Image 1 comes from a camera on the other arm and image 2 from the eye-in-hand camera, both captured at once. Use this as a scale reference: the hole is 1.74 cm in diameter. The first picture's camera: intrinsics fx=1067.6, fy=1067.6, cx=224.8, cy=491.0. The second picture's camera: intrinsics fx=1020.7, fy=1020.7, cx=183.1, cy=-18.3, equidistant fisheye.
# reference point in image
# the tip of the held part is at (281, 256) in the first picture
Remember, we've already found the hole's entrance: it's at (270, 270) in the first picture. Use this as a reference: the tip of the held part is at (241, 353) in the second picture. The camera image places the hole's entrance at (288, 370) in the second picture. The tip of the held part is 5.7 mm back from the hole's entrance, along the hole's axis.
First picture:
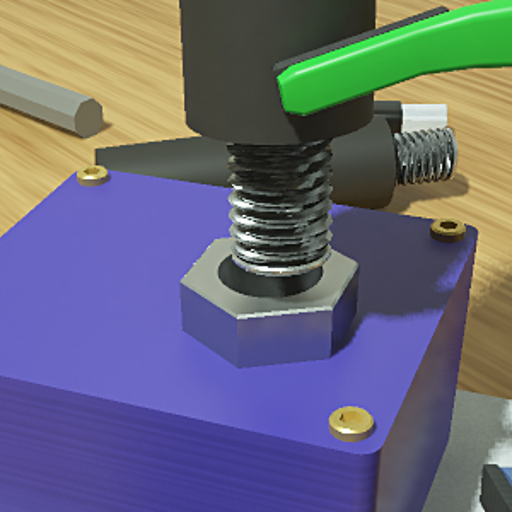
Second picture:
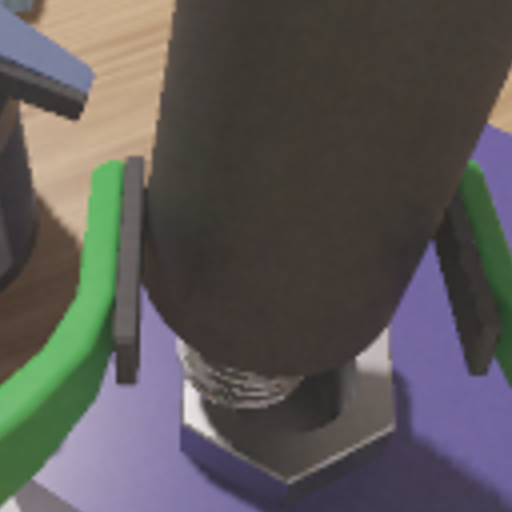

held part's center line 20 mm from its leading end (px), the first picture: (279, 127)
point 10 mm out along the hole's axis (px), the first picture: (270, 214)
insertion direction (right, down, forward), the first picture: [0.02, 0.76, 0.65]
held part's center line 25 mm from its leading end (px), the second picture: (278, 239)
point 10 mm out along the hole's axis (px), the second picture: (296, 333)
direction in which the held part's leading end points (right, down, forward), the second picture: [-0.10, 0.73, 0.67]
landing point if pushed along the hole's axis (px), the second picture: (239, 373)
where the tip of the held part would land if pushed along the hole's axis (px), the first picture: (280, 288)
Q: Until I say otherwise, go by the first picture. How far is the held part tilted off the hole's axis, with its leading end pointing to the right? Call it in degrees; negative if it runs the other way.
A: +1
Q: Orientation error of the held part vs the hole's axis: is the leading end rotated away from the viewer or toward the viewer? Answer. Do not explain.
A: toward
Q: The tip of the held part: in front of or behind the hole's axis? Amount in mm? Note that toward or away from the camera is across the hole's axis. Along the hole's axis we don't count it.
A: in front, 5.8 mm
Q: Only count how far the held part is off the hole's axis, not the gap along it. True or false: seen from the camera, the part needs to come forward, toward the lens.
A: False
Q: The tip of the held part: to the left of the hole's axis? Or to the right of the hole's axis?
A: right
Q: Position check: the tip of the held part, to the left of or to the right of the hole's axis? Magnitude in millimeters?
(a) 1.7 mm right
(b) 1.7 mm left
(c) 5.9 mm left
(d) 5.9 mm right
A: a
